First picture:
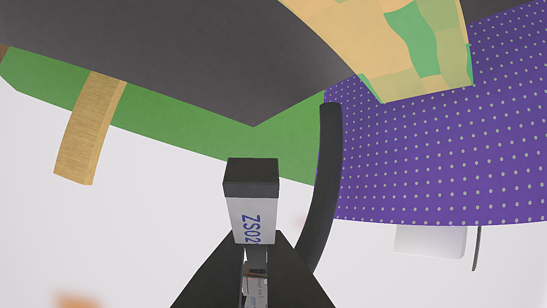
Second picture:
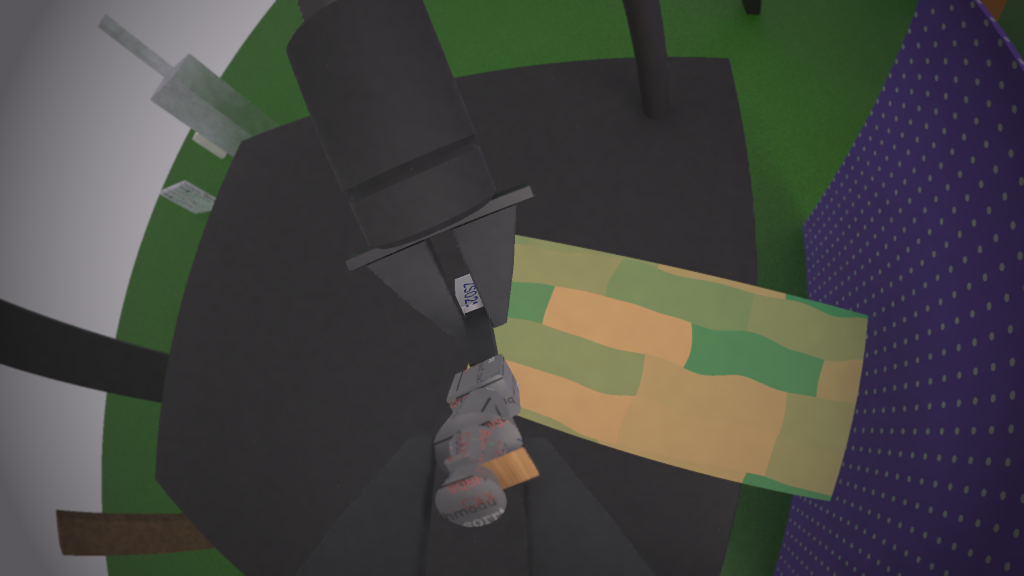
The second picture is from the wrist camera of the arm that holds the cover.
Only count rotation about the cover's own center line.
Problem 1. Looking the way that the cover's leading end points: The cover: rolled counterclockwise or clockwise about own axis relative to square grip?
counterclockwise

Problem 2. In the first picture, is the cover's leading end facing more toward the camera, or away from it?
toward

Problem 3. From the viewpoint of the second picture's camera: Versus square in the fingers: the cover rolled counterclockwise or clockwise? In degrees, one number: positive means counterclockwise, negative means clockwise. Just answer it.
+27

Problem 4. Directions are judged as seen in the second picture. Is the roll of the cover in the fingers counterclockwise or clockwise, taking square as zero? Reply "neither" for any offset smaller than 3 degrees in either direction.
counterclockwise
